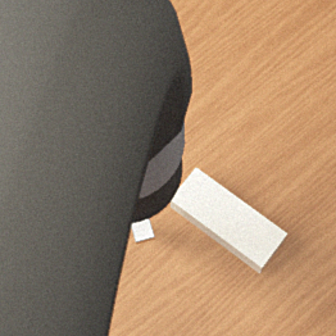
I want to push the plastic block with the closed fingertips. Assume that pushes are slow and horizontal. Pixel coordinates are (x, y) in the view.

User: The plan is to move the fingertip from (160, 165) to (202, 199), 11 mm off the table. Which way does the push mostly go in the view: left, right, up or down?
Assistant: right

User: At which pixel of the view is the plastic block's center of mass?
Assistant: (227, 220)

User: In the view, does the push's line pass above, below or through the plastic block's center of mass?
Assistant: Through it

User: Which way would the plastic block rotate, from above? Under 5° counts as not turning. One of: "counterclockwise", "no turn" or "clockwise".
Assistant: no turn
